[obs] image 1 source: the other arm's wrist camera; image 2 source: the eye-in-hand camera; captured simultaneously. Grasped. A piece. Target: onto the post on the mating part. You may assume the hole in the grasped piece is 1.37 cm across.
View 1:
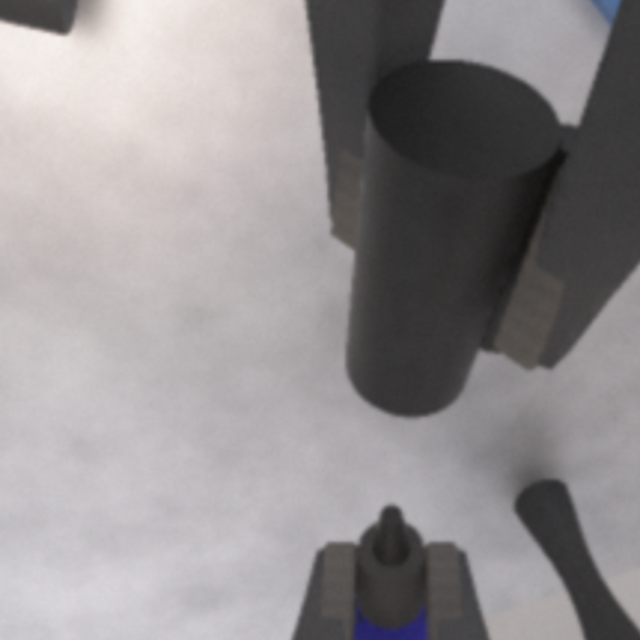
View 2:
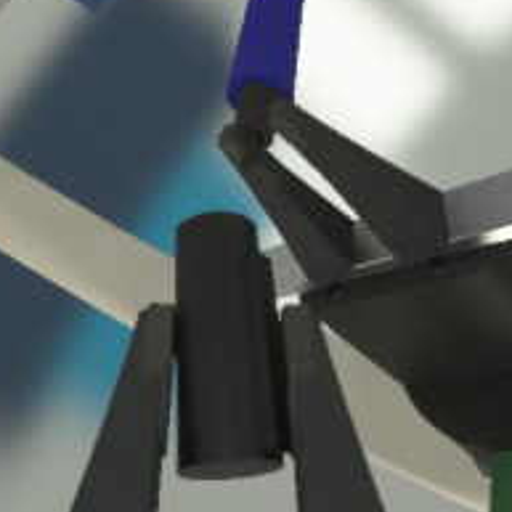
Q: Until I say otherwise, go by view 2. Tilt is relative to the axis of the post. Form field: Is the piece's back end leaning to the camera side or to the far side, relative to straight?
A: The back end leans 5° to the far side.

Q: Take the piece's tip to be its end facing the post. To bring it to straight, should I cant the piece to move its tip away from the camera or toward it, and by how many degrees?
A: Tip away from the camera, 5°

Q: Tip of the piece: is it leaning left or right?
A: Left.

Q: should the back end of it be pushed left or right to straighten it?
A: left

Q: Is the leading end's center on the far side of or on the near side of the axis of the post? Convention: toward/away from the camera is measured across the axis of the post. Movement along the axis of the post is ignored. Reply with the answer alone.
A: near side

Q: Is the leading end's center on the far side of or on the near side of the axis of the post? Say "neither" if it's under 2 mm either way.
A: near side

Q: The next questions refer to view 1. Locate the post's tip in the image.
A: [391, 515]

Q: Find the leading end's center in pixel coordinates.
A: [406, 362]

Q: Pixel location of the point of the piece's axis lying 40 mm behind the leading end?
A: [462, 124]

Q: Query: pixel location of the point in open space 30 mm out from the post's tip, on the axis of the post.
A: [391, 376]

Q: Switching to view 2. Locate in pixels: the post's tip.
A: [248, 165]

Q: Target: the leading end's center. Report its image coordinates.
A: [215, 231]

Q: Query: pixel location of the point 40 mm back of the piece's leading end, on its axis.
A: [230, 461]

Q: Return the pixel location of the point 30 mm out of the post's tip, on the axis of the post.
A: [229, 277]

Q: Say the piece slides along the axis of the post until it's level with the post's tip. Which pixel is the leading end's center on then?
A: [233, 143]

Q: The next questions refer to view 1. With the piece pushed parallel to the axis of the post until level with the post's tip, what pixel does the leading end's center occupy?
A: [404, 470]

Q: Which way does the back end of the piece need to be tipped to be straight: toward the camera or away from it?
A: The back end needs to be tipped away from the camera.
